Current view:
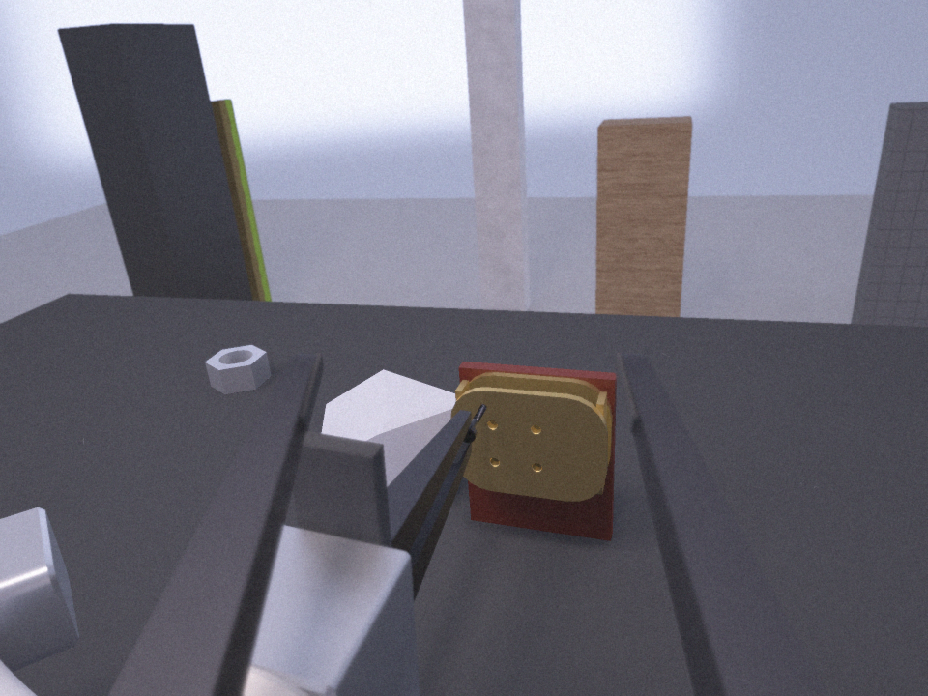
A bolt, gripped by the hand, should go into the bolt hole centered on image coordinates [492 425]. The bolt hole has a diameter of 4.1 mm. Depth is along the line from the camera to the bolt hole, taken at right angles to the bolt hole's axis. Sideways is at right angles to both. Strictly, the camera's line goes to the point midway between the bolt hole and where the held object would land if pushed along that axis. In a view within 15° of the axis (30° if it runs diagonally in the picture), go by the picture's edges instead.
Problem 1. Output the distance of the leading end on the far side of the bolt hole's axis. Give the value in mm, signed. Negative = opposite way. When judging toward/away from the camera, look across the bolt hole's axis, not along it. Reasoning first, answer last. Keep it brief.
Leading end at (483, 407), bolt hole at (492, 425)
Gap along the axis ≈ 3.1 mm
Pushed straight in, it lands at (485, 403)
Its miss has a component of 15.3 px closer to the camera
Scale that way ≈ 1.89 px/mm
Offset = 15.3 / 1.89 = 8.1 mm
Final answer: -8.1

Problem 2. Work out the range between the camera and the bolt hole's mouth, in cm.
30.1 cm

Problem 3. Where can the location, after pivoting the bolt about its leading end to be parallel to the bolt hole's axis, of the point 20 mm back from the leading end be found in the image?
(469, 431)

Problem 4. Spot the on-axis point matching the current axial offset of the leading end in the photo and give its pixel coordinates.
(490, 428)
